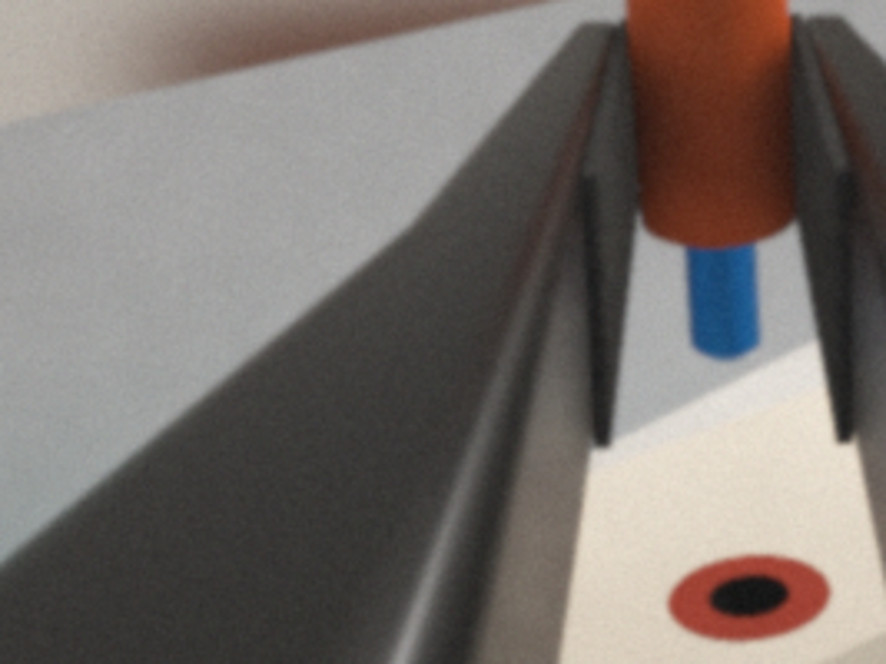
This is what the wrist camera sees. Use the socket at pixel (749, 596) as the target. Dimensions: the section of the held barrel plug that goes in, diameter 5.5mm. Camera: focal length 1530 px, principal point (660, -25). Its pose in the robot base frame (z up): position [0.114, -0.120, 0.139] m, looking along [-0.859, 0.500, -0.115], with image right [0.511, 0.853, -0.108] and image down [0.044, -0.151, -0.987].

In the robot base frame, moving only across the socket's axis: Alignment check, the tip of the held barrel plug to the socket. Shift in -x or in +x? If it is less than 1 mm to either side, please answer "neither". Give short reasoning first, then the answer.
Move right ≈ -0.3 mm, along [0.52, 0.86, 0.00]
Move away from the camera ≈ -10.6 mm, along [-0.86, 0.52, 0.00]
x: -0.3 × 0.52 + -10.6 × -0.86 = 9.0 mm
=> +x
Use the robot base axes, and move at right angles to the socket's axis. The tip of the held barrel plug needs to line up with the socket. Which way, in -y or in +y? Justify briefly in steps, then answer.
Move right ≈ -0.3 mm, along [0.52, 0.86, 0.00]
Move away from the camera ≈ -10.6 mm, along [-0.86, 0.52, 0.00]
y: -0.3 × 0.86 + -10.6 × 0.52 = -5.8 mm
=> -y
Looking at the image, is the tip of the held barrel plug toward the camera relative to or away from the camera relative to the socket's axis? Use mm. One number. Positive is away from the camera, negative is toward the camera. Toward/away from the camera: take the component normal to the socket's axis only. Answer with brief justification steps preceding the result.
Tip at (726, 349), socket at (749, 596)
Gap along the axis ≈ 14.2 mm
Pushed straight in, it lands at (745, 524)
Its miss has a component of 71.2 px away from the camera
Scale that way ≈ 6.72 px/mm
Offset = 71.2 / 6.72 = 10.6 mm
=> 10.6
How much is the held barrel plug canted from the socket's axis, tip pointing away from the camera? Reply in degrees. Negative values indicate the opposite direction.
8
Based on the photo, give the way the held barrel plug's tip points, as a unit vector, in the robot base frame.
[-0.14, 0.03, -0.99]
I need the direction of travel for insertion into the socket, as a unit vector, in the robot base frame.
[0.00, 0.00, -1.00]
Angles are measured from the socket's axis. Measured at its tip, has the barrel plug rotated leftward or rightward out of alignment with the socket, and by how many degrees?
Leftward, 3°
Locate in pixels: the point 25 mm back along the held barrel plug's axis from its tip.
(708, 35)
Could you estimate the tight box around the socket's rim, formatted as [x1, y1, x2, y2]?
[708, 575, 790, 618]
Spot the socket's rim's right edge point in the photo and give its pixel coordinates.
(790, 592)
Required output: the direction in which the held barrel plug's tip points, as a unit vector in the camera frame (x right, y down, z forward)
[0.06, 0.97, 0.24]
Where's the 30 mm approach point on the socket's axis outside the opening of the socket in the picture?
(704, 182)
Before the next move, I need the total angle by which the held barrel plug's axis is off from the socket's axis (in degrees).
8 degrees
